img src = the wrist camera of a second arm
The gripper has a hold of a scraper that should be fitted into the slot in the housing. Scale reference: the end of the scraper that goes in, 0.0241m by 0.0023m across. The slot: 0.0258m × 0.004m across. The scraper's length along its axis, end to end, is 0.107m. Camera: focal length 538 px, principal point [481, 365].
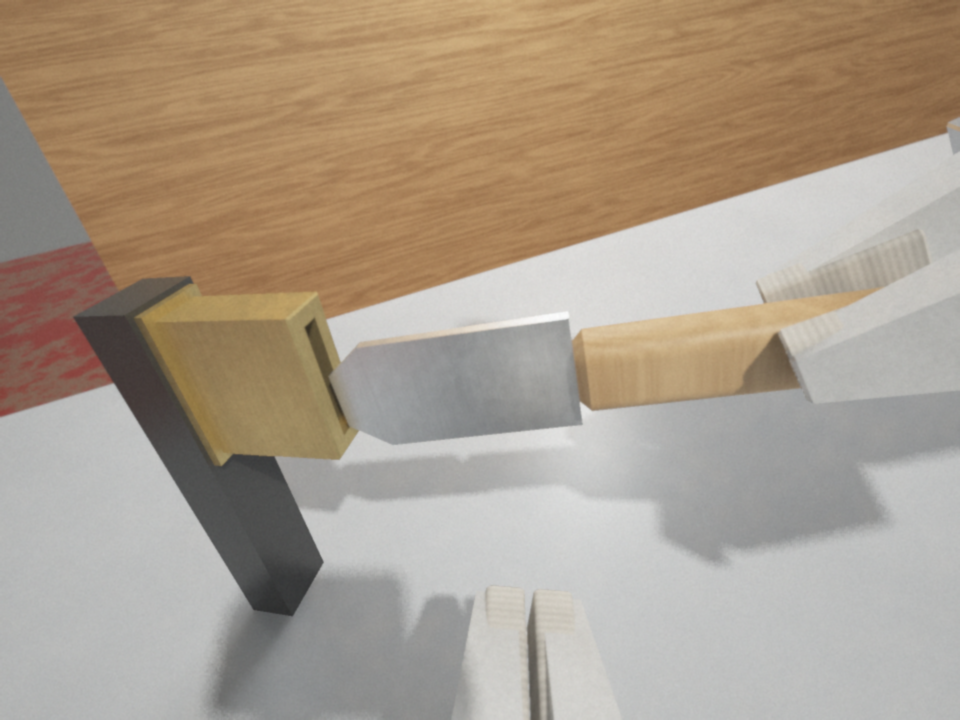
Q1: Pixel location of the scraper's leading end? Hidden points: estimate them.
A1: [340, 400]
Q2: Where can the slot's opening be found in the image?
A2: [330, 379]
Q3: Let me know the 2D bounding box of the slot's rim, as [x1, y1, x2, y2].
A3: [304, 317, 352, 435]
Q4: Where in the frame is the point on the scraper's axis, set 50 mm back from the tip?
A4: [587, 370]
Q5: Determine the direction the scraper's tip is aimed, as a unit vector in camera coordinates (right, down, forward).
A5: [-0.98, 0.13, 0.18]
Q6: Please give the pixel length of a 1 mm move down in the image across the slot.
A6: 5.0
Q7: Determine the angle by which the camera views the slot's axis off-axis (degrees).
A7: 58°
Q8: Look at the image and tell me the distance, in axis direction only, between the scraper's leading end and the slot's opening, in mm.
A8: 0.5 mm
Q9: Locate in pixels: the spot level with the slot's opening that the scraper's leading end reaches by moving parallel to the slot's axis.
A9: [337, 400]
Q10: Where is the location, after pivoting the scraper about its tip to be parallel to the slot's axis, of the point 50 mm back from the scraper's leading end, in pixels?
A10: [588, 407]
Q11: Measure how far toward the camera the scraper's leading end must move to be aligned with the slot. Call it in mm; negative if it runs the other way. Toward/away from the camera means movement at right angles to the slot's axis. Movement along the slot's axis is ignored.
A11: 3.1
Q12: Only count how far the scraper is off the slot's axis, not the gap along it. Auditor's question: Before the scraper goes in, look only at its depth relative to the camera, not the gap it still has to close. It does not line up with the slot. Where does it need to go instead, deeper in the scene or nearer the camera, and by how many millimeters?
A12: Nearer the camera, 3.1 mm
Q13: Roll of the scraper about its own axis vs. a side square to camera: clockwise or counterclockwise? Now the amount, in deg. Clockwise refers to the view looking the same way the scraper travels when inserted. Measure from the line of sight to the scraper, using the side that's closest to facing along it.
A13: Counterclockwise, 33°
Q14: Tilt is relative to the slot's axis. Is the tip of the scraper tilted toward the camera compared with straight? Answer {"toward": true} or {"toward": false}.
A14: {"toward": true}
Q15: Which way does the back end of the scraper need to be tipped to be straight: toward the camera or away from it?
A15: The back end needs to be tipped toward the camera.
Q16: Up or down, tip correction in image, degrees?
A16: Up 8°
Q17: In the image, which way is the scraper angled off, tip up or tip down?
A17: Tip down
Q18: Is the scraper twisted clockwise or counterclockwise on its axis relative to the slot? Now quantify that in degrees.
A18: 0°
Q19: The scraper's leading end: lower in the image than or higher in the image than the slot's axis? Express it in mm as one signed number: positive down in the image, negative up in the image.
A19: 4.3
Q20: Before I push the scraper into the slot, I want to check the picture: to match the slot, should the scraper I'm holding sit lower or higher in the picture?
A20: higher
